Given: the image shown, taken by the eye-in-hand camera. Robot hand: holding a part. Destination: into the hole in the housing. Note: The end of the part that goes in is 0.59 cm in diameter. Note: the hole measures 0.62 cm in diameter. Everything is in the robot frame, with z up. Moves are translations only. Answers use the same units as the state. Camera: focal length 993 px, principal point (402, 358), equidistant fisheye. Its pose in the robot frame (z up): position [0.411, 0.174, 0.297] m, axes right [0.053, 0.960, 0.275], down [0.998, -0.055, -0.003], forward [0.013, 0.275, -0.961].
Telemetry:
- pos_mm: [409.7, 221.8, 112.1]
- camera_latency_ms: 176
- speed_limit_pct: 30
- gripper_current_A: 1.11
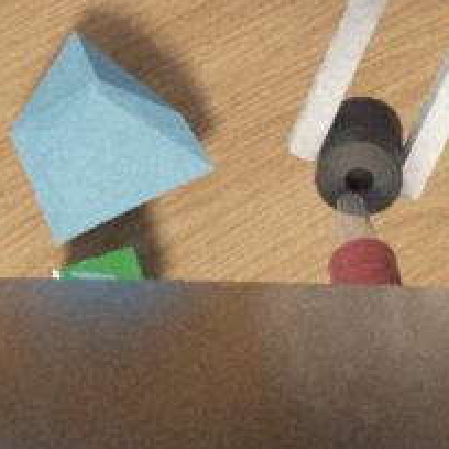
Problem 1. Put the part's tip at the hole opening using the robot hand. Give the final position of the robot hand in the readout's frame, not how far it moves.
[405.2, 223.7, 113.8]
